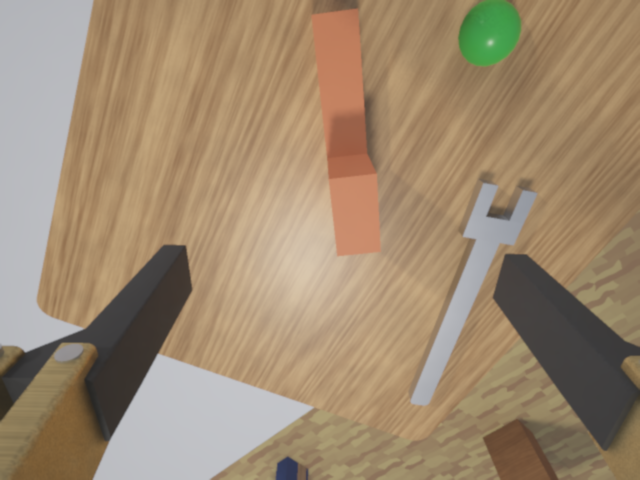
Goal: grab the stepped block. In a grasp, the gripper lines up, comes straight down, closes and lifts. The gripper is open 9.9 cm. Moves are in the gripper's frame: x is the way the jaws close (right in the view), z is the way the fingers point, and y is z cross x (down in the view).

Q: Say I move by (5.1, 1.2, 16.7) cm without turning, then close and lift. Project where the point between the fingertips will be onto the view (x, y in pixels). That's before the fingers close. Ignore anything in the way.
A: (398, 170)

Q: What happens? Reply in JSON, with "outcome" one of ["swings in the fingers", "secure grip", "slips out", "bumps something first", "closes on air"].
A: {"outcome": "bumps something first"}

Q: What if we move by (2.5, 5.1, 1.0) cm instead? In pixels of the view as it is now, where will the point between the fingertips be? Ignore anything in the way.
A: (398, 368)

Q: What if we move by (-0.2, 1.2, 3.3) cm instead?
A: (333, 256)

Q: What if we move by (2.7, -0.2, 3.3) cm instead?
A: (406, 227)

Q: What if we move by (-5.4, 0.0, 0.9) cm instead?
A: (185, 255)

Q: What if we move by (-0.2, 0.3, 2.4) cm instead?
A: (335, 247)

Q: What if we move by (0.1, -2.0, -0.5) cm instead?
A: (352, 219)

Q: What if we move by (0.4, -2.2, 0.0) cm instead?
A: (363, 209)

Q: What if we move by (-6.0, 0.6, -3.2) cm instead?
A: (109, 356)
